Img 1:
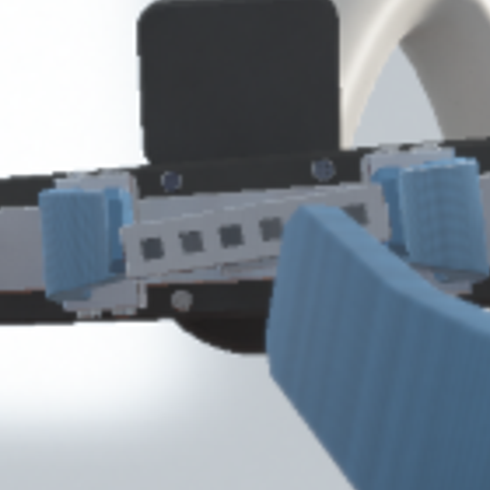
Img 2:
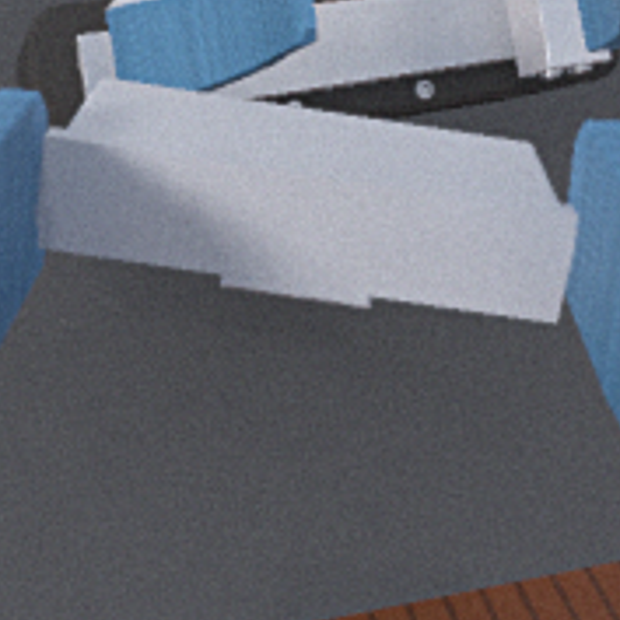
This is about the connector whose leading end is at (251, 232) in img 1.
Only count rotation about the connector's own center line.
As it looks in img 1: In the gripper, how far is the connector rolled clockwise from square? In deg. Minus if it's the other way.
-6

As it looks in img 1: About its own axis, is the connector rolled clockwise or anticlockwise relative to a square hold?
Anticlockwise
